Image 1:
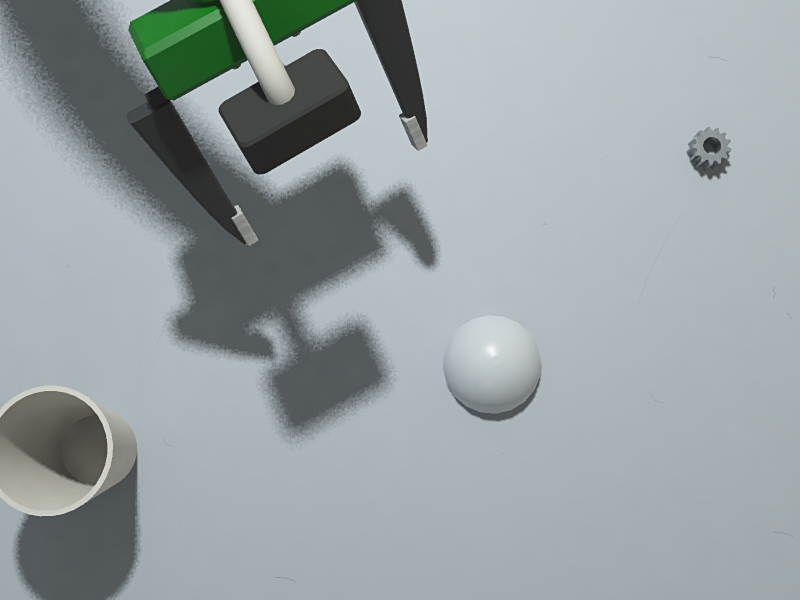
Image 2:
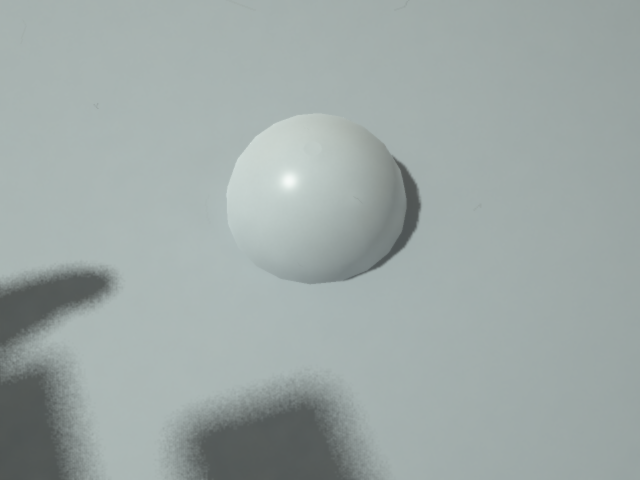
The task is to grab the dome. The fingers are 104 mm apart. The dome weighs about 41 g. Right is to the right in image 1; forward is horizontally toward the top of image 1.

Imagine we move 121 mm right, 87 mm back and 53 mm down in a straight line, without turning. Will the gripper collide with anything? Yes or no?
No
